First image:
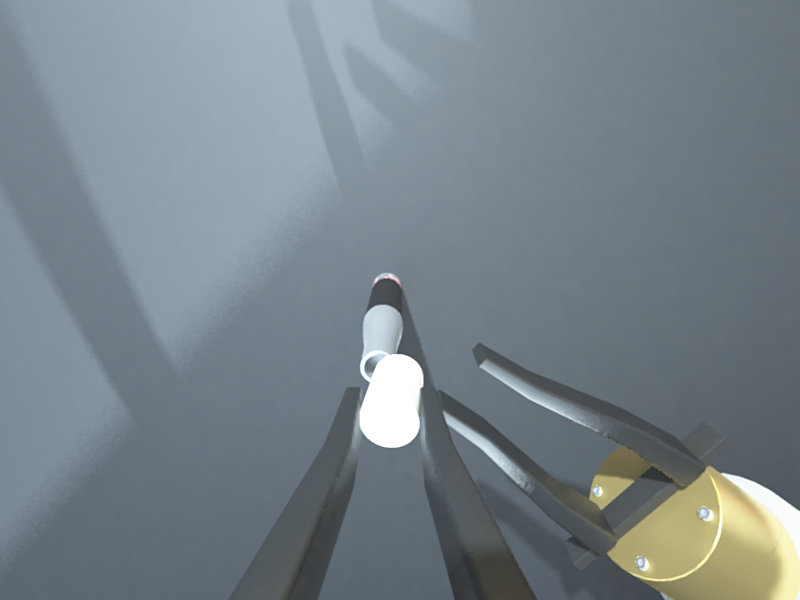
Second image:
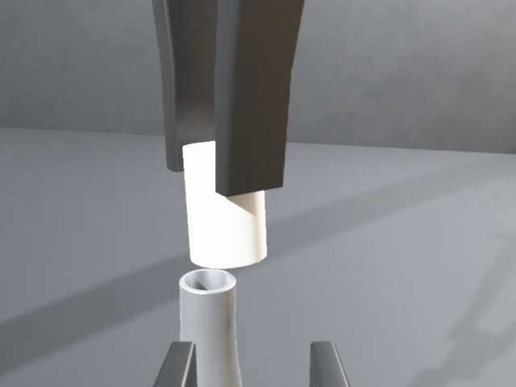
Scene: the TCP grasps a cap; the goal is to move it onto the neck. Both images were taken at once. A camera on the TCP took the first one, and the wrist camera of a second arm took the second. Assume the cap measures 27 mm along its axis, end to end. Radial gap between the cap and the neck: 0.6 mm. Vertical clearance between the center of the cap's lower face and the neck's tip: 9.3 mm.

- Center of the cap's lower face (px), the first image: (398, 376)
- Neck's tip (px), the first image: (378, 368)
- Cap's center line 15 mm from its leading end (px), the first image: (393, 399)
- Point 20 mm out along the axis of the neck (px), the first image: (375, 395)
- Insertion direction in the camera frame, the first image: [0.01, -0.28, 0.96]
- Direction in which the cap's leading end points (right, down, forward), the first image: [0.12, -0.27, 0.95]
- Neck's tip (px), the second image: (207, 280)
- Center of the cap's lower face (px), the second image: (228, 256)
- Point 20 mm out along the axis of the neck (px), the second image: (207, 206)
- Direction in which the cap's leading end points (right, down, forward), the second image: [0.05, 0.98, 0.20]
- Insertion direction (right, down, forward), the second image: [-0.02, 0.96, 0.29]
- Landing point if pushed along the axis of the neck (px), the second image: (228, 291)
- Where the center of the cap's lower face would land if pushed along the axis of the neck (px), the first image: (398, 365)

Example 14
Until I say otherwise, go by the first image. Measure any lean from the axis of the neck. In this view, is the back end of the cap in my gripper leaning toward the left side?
Yes

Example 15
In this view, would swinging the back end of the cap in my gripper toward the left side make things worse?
Yes

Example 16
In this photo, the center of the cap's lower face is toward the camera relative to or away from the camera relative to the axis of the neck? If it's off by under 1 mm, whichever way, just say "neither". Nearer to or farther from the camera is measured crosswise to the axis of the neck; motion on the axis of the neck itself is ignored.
Toward

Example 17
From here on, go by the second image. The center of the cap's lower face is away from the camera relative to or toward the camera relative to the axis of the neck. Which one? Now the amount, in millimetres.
6.4 mm toward

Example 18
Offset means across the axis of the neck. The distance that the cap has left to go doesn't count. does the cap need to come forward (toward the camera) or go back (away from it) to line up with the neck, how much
back, 6.4 mm
